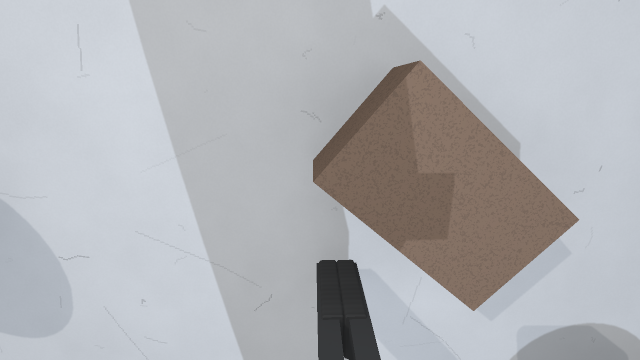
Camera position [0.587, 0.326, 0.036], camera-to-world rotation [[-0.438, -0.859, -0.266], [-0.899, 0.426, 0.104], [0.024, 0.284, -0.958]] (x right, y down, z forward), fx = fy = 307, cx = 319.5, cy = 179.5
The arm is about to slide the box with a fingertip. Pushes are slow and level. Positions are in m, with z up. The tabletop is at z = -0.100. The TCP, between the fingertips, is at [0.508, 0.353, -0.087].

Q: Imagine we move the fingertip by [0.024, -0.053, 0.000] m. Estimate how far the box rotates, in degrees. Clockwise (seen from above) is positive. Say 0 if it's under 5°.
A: 0

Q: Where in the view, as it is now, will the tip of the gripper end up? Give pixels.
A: [426, 183]

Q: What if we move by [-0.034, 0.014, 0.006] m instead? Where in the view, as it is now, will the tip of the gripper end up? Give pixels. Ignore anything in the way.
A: [341, 351]

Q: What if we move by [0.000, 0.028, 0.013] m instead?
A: [279, 321]
